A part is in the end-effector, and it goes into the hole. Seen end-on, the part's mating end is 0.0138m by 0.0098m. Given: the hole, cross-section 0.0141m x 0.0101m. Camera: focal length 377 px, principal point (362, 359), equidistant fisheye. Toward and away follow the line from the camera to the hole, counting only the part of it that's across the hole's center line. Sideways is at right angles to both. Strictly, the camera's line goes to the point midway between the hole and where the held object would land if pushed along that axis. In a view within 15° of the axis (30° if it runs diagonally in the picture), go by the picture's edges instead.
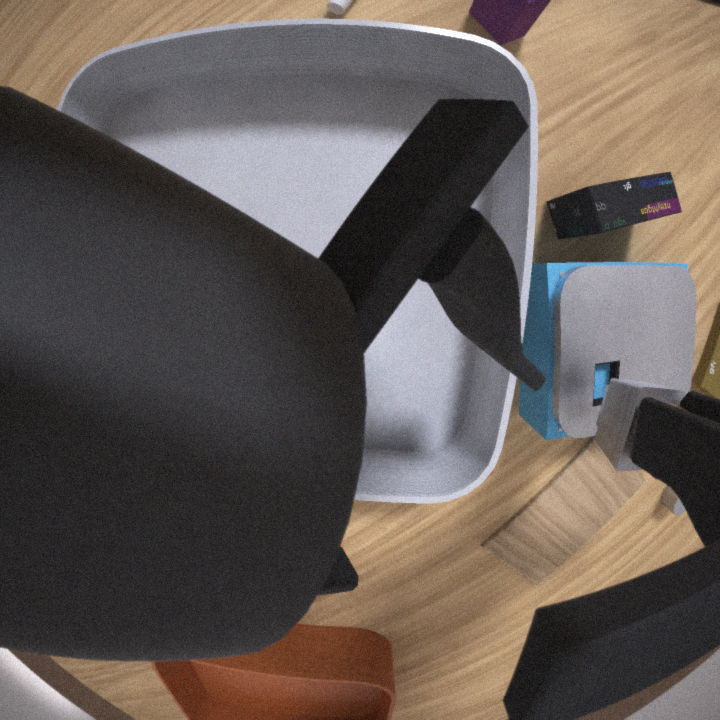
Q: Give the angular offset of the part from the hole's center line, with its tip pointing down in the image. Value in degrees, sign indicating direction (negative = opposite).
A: -1
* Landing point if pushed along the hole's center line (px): (594, 395)
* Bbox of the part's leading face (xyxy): [596, 385, 626, 424]

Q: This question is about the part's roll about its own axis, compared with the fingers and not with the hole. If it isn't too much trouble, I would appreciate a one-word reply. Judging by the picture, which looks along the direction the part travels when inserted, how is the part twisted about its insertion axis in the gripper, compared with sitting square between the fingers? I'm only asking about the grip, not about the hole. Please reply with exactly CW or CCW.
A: CW

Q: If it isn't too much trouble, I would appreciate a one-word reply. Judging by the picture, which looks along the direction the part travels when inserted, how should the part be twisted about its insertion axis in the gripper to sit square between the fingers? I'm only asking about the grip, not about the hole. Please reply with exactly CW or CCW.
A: CCW
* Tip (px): (611, 405)
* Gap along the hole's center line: 11 mm
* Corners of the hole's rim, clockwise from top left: (596, 365), (618, 362), (615, 400), (594, 404)

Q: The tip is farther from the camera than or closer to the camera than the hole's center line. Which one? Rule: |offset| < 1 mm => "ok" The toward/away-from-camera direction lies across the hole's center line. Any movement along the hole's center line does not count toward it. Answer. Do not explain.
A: Closer

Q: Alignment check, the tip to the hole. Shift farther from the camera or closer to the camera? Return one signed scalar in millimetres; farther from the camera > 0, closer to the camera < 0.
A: +3
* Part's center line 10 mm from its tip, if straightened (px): (629, 415)

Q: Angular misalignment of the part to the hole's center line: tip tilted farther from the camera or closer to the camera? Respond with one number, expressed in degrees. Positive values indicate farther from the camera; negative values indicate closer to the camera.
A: -1

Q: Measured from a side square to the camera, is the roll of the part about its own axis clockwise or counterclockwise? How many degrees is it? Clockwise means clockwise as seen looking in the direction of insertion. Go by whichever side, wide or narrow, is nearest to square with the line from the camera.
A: Counterclockwise, 19°
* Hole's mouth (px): (606, 383)

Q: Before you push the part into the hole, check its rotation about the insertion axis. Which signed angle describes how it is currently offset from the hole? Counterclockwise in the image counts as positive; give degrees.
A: -12°
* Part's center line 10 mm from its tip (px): (629, 416)
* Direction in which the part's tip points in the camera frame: [-0.01, -0.23, 0.97]
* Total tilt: 1°
